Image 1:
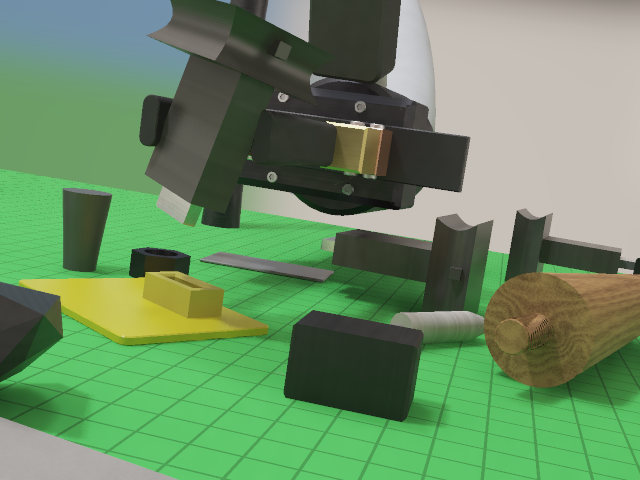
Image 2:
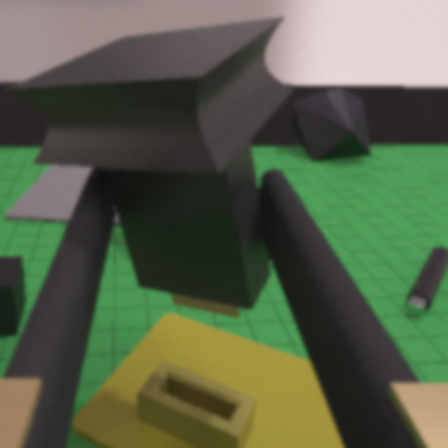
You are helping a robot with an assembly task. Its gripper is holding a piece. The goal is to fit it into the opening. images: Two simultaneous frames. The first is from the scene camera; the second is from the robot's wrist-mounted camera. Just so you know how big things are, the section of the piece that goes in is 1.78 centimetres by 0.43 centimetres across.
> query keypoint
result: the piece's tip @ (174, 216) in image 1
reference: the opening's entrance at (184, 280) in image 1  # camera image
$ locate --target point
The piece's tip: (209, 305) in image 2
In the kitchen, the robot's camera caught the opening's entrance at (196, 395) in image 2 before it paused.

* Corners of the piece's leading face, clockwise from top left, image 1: (156, 206), (167, 209), (193, 227), (182, 224)
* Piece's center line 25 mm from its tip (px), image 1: (204, 140)
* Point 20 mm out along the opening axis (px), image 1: (192, 218)
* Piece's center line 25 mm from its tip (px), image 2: (189, 217)
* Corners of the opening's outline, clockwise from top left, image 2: (167, 373), (237, 402), (229, 418), (157, 387)
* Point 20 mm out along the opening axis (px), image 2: (200, 325)
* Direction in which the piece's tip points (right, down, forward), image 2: [0.20, 0.90, 0.39]
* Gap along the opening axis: 20.4 mm
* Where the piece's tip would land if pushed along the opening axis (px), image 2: (204, 373)
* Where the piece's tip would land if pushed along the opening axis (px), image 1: (166, 281)

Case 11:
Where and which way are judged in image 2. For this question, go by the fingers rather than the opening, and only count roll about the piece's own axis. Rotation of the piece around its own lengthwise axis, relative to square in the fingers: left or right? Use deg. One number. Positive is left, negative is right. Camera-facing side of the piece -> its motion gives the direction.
30

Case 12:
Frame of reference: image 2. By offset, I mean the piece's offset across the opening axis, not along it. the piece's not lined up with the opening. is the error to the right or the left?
to the right

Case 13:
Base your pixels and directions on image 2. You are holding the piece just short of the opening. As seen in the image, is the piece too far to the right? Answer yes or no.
Yes

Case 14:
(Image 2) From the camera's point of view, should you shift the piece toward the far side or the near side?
The near side

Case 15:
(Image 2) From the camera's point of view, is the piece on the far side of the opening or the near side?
The far side

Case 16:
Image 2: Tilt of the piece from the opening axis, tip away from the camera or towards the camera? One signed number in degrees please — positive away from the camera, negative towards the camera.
6

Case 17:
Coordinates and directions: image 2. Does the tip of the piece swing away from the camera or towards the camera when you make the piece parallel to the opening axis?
Towards

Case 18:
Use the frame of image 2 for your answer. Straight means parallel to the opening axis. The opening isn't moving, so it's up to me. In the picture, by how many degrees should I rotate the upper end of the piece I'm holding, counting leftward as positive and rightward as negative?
-13°

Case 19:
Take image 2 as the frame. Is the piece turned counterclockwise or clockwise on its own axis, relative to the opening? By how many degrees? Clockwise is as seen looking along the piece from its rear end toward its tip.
2° clockwise

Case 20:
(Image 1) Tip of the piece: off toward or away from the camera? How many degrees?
Away, 3°

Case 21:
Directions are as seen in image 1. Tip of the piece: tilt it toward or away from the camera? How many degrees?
Toward, 3°

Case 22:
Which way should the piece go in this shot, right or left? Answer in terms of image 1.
It should go right.

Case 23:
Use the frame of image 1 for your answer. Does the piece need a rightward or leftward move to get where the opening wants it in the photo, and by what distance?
Rightward, 5.4 mm
